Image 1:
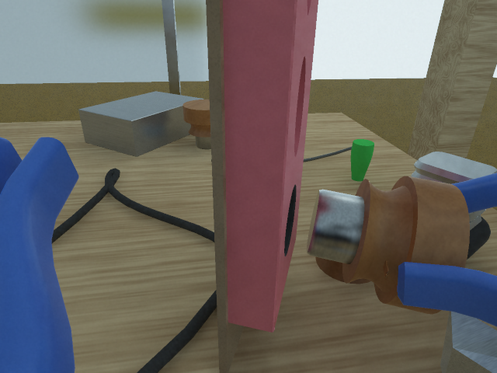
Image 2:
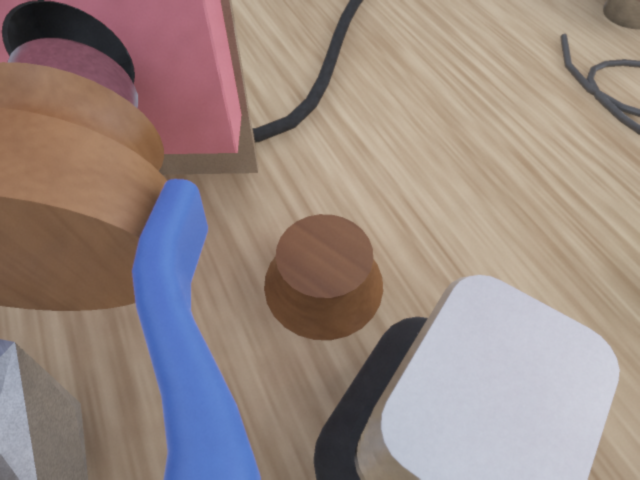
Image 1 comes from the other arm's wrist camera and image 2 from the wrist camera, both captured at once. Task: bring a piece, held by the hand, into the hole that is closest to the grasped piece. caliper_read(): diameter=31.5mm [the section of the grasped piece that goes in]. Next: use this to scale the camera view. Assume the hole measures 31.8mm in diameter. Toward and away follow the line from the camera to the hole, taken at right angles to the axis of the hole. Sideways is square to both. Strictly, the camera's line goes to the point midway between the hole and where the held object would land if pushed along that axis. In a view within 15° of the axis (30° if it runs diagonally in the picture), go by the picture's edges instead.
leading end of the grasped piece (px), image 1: (312, 221)
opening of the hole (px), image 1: (290, 220)
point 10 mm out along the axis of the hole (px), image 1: (312, 223)
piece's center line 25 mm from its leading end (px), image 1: (366, 232)
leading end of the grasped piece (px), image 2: (77, 85)
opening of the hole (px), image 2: (71, 59)
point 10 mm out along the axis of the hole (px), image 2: (61, 81)
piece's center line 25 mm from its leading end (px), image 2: (58, 157)
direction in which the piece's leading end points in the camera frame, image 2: [-0.07, -0.88, 0.47]
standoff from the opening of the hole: 10 mm
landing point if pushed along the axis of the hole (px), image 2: (86, 62)
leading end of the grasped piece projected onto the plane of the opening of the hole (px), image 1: (291, 218)
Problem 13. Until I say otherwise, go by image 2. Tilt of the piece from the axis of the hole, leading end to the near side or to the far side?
near side
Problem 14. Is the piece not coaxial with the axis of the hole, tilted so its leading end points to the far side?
no
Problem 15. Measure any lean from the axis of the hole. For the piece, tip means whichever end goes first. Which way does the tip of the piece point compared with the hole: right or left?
Left
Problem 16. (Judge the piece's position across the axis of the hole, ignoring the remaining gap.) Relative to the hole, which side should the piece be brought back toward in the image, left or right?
Left
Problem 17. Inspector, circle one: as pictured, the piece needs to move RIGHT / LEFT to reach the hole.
Left
